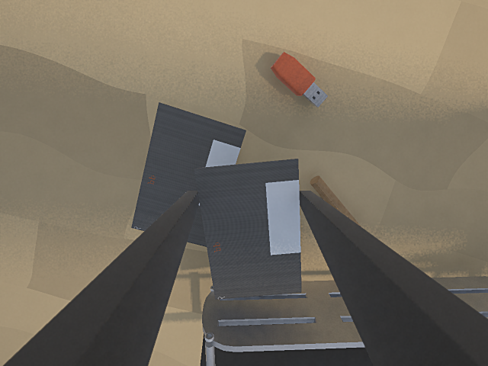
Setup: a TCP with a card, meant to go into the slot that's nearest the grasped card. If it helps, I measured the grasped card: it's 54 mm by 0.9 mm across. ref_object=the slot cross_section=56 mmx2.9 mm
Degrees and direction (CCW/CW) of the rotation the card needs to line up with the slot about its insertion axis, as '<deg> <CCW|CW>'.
2 CCW
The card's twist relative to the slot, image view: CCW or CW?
CW
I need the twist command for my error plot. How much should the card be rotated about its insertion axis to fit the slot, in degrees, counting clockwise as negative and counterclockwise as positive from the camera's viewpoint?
2°
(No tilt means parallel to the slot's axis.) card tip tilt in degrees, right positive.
5
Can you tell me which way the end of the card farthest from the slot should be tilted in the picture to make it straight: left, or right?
Right
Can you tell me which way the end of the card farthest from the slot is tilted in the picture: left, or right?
Left
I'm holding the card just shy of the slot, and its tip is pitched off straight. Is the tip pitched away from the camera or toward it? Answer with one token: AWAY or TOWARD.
AWAY
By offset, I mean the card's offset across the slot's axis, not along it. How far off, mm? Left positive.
3.2 mm
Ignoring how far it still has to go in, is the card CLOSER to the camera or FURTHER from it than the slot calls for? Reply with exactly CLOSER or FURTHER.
CLOSER
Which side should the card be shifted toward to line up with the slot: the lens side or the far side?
the far side
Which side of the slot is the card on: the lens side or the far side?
the lens side
